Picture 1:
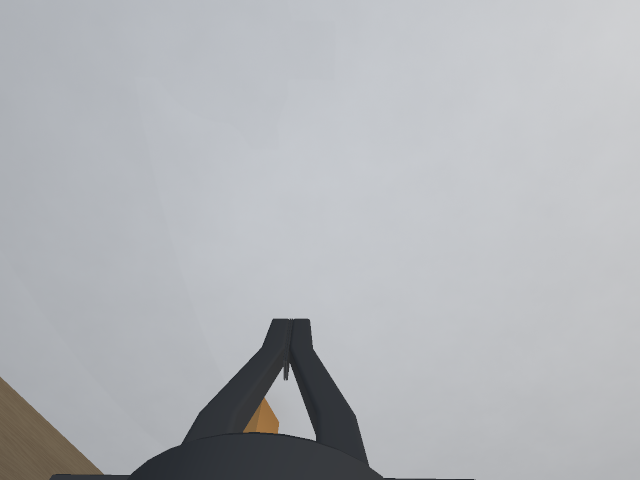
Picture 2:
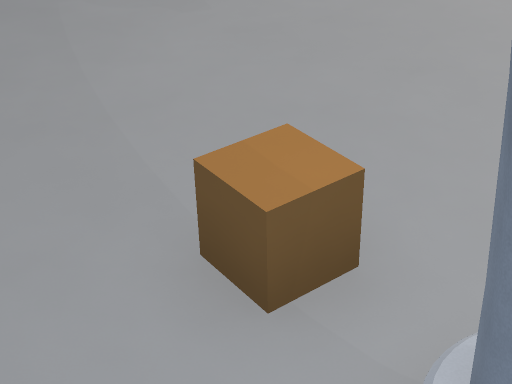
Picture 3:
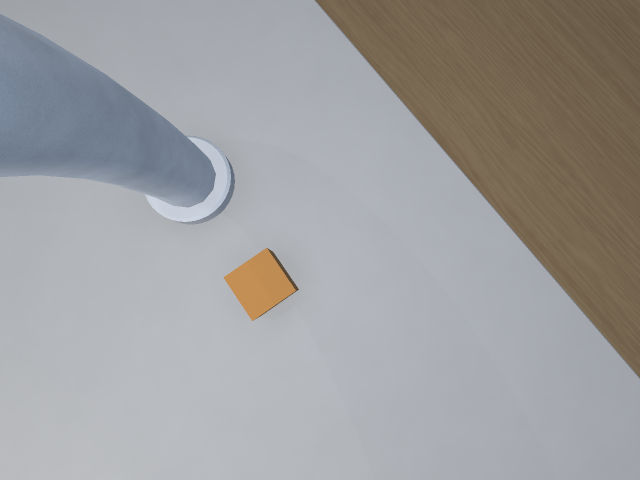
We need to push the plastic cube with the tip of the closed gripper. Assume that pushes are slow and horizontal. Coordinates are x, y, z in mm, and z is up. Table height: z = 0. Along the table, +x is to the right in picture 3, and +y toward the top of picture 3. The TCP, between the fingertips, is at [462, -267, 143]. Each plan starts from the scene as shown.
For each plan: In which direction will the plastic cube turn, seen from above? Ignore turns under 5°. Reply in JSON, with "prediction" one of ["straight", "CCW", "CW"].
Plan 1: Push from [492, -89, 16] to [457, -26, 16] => {"prediction": "CW"}
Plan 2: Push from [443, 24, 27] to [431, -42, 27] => {"prediction": "CCW"}
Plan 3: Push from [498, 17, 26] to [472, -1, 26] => {"prediction": "CCW"}
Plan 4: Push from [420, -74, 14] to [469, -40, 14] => {"prediction": "CCW"}
